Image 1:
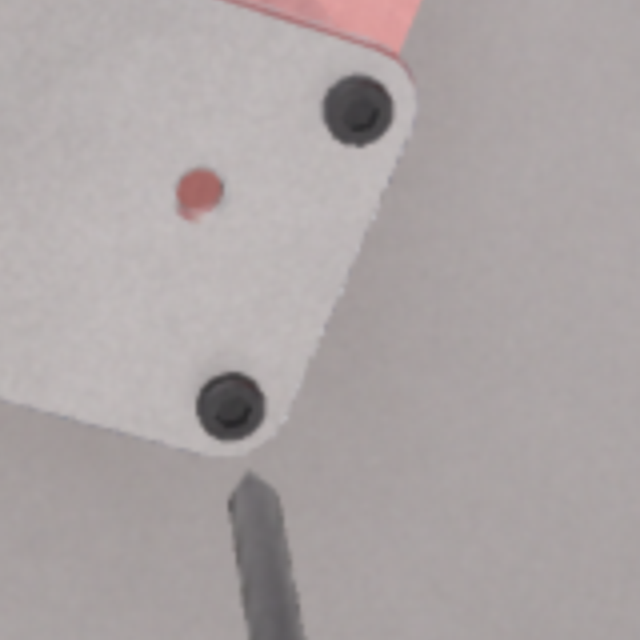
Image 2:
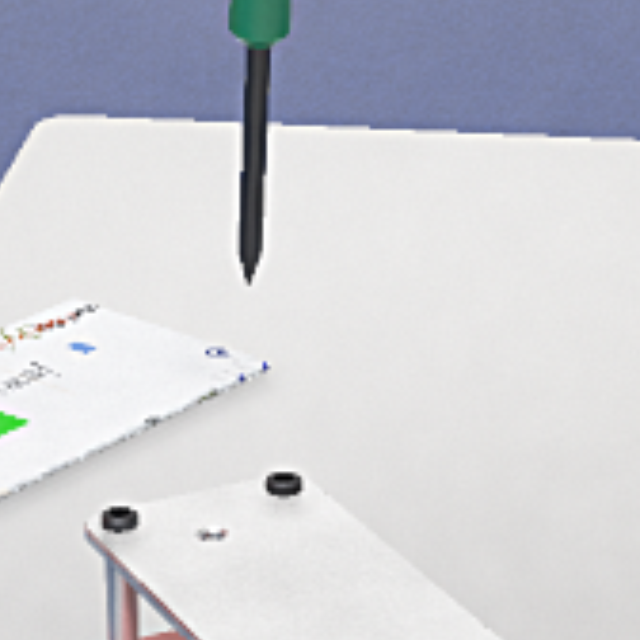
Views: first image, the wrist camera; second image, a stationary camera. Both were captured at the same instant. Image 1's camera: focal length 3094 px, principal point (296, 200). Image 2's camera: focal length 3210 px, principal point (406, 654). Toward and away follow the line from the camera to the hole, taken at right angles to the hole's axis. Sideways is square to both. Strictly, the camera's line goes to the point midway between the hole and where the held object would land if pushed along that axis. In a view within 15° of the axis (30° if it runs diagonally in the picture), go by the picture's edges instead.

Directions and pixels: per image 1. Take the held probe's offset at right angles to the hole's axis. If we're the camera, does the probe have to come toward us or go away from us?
toward us
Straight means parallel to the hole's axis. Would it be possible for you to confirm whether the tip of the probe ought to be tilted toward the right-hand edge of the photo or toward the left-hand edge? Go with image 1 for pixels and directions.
It ought to be tilted toward the left-hand edge.
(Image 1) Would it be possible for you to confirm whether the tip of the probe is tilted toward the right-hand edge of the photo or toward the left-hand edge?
It is tilted toward the right-hand edge.
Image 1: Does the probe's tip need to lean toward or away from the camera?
It needs to lean toward the camera.
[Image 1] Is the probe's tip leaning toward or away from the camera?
It's leaning away from the camera.
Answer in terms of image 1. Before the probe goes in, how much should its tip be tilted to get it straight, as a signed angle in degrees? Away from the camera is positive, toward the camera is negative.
-7°
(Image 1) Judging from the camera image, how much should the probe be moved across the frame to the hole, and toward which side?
5.6 mm toward the right
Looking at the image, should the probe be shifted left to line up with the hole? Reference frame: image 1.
No
